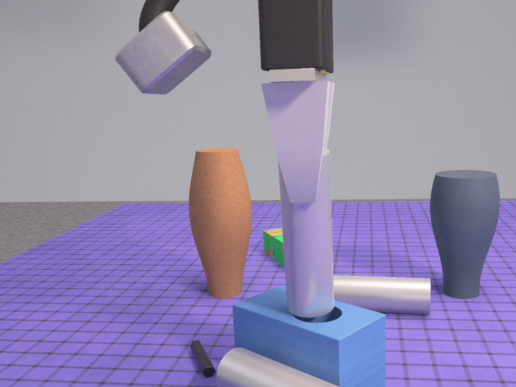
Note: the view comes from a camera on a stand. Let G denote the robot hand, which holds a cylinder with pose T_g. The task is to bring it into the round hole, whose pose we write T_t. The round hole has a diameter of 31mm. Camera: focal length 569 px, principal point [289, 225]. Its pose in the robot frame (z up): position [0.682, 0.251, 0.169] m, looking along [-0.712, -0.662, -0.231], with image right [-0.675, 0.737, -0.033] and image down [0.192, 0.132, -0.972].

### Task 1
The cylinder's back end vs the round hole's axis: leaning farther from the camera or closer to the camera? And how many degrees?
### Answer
Closer, 8 degrees
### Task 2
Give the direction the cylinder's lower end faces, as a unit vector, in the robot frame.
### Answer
[-0.11, -0.07, -0.99]
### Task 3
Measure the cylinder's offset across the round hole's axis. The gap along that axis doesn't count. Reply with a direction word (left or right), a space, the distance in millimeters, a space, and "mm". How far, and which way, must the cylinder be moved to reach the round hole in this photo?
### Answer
right 4.2 mm
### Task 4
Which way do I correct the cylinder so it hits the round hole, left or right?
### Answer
right
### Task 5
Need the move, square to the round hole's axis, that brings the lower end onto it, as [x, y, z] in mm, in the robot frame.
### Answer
[1.0, 6.4, 0.0]
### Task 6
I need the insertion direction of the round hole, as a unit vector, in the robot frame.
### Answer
[0.00, 0.00, -1.00]
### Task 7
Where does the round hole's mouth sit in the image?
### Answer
[317, 313]
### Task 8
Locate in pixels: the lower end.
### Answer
[310, 305]
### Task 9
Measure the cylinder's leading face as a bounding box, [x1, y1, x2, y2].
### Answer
[287, 294, 334, 317]
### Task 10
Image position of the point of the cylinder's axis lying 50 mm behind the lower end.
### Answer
[307, 232]
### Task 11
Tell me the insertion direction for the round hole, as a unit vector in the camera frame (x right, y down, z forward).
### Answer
[0.03, 0.97, 0.23]
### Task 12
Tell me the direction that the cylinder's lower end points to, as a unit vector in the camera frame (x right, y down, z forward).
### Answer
[0.05, 0.93, 0.36]
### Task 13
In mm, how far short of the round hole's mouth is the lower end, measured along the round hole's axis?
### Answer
3.2 mm
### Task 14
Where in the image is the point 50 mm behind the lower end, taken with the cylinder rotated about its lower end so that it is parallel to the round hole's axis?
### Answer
[308, 228]
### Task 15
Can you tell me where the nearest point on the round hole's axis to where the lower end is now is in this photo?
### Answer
[317, 308]
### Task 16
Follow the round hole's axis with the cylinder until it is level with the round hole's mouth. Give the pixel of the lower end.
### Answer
[310, 310]
